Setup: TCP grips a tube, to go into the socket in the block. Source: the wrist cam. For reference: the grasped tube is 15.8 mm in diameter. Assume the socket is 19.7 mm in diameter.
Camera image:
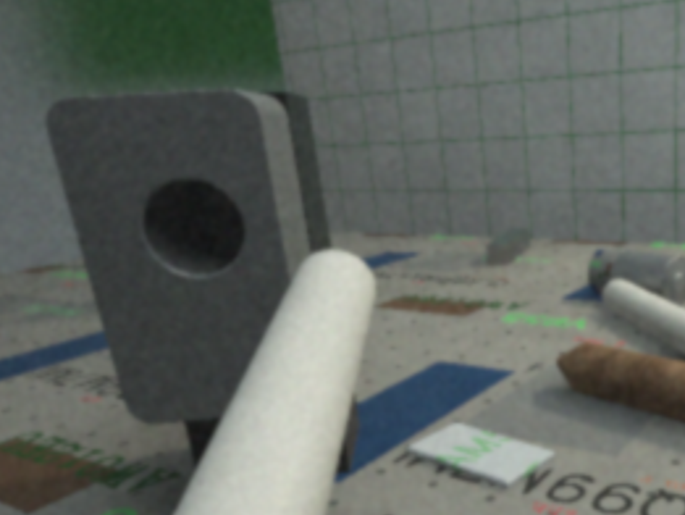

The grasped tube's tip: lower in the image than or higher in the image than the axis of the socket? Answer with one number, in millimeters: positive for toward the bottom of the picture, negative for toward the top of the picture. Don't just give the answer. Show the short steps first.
Tip at (336, 287), socket at (193, 228)
Gap along the axis ≈ 12.5 mm
Pushed straight in, it lands at (342, 275)
Its miss has a component of 50.5 px toward the bottom of the picture
Scale that way ≈ 4.72 px/mm
Offset = 50.5 / 4.72 = 10.7 mm
=> +10.7
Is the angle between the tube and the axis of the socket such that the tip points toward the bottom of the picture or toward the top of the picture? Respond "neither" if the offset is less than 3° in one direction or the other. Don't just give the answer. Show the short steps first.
Tip at (336, 287)
50 mm back along its center line: (286, 426)
If it were straight, that would be at (294, 366)
The difference has a component of 61.1 px toward the bottom of the picture
At about 6.77 px/mm, that's 61.1 / 6.77 = 9.0 mm
Its back end leans asin(9.0 / 50) = 10° that way, so its tip points toward the top of the picture
=> Up
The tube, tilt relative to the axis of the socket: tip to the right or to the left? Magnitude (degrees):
3° right
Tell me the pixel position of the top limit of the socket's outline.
(185, 180)
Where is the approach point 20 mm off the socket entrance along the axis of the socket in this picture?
(160, 244)
